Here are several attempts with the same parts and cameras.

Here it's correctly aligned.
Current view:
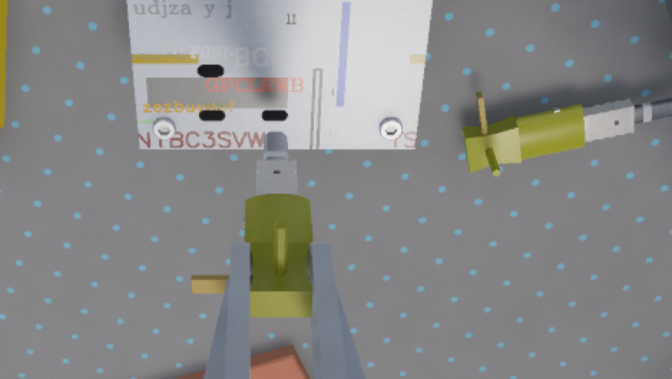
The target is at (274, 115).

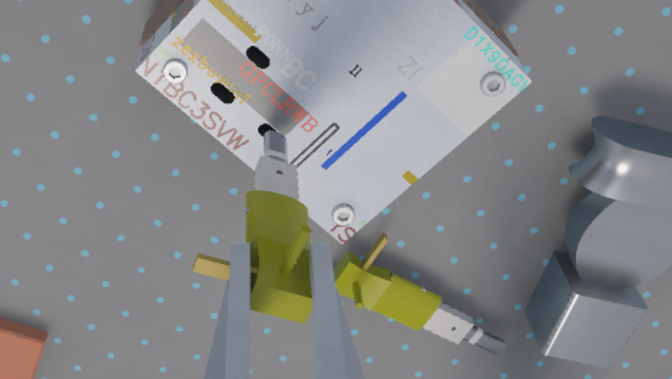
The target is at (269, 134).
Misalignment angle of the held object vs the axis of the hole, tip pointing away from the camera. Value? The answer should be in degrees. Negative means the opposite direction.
-5.7

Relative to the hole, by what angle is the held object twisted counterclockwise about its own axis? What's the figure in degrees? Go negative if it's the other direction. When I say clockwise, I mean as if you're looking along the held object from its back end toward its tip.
+24.3

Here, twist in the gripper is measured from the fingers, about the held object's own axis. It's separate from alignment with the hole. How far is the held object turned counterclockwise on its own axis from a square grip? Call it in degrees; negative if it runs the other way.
-18.9

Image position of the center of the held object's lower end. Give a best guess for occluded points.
(274, 134)

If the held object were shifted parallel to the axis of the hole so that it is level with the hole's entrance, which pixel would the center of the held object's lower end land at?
(274, 129)

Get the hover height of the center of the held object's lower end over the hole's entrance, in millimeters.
2.3 mm

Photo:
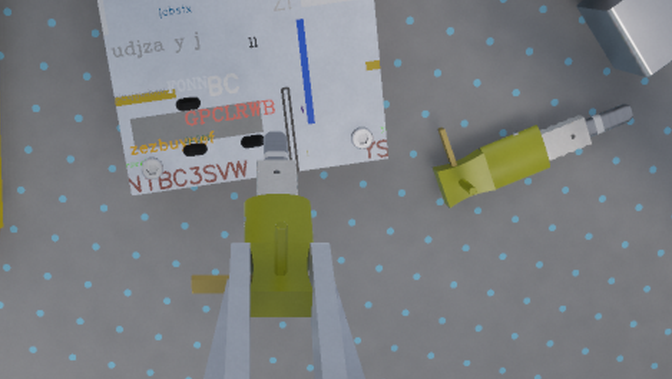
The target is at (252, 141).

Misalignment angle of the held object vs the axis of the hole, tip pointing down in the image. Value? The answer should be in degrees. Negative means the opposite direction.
-20.7

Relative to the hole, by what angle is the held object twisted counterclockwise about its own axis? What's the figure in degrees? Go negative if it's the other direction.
-6.8

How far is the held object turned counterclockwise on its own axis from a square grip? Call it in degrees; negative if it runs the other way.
0.0

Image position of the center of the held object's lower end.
(275, 134)

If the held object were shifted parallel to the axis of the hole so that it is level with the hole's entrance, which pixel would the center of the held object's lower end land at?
(266, 118)

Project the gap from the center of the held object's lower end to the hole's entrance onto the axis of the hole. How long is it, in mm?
Hard to tell when looking along the axis: probably 7 to 29 mm. A side view would settle it.

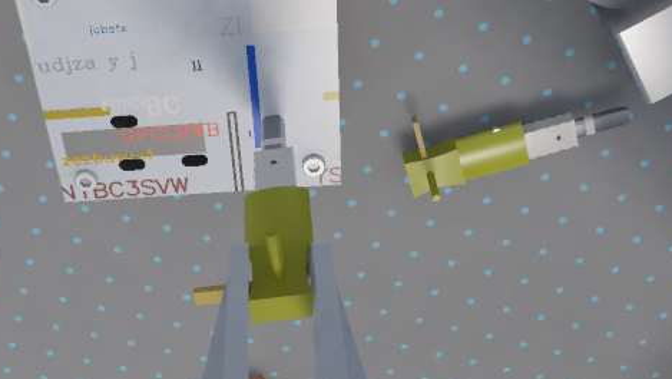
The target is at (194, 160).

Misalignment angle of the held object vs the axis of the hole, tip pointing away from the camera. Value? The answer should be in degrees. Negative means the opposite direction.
-5.0

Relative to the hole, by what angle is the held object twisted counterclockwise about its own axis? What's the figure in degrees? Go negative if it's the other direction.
+3.9

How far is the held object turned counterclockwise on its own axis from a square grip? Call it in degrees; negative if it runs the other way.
+8.4

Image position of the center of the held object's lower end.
(272, 118)

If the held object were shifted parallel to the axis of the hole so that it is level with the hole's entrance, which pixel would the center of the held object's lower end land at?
(272, 118)

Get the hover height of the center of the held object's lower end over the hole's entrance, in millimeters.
0.2 mm
